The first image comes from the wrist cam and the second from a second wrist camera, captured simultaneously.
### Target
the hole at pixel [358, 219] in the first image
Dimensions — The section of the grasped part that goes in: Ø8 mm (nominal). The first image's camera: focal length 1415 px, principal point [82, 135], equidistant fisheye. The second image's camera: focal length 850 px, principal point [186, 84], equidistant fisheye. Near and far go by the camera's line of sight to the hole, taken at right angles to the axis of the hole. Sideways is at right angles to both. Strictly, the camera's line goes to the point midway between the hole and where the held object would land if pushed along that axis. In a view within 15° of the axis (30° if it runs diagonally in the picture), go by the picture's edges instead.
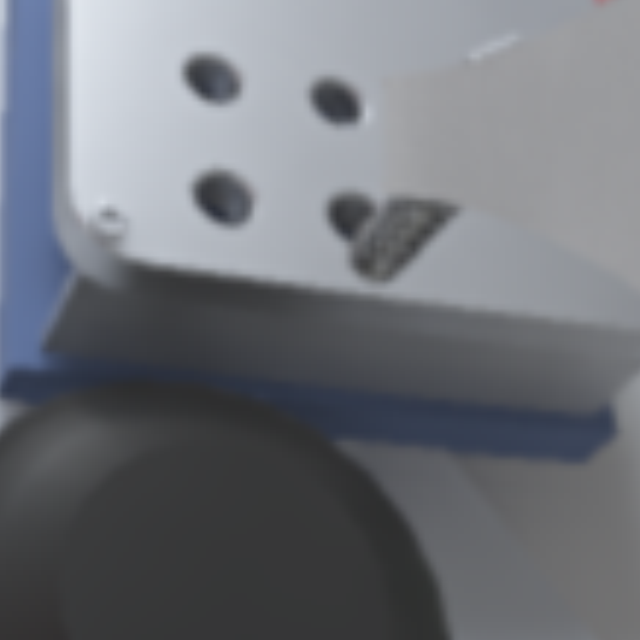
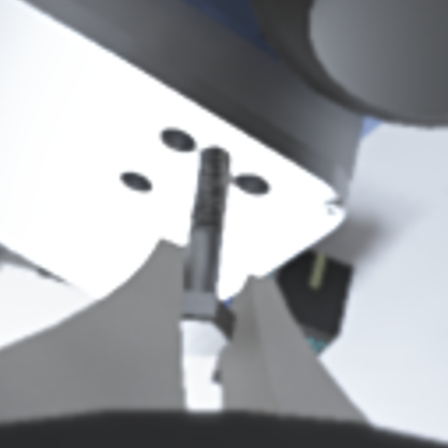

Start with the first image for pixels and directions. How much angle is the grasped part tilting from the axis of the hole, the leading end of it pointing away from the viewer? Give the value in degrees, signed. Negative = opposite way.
12
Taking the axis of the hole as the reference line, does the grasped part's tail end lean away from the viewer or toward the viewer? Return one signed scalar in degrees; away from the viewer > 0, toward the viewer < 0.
-12
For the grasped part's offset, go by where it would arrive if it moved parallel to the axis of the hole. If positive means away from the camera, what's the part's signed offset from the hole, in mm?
-15.1 mm
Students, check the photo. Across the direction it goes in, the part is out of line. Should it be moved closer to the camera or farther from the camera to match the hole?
Farther
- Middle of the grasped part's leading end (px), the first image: [372, 259]
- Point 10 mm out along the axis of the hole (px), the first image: [387, 178]
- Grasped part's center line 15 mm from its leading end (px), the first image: [415, 212]
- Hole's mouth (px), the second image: [177, 140]
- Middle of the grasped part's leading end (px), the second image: [215, 156]
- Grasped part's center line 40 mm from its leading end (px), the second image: [196, 307]
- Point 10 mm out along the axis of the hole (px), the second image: [165, 173]
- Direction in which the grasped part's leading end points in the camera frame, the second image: [0.11, -0.62, 0.78]
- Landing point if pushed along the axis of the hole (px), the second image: [228, 120]
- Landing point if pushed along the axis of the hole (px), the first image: [340, 301]
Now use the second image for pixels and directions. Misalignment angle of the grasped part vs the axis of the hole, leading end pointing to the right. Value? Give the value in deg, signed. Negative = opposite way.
-8
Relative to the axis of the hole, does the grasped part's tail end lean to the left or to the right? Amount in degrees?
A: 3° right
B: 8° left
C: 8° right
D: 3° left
C
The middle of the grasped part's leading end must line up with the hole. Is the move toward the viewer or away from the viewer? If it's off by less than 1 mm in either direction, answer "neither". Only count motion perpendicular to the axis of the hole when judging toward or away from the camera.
Away
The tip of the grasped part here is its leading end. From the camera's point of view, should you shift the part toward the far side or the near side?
The far side
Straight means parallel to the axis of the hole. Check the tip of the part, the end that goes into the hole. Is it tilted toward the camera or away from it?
Away from it
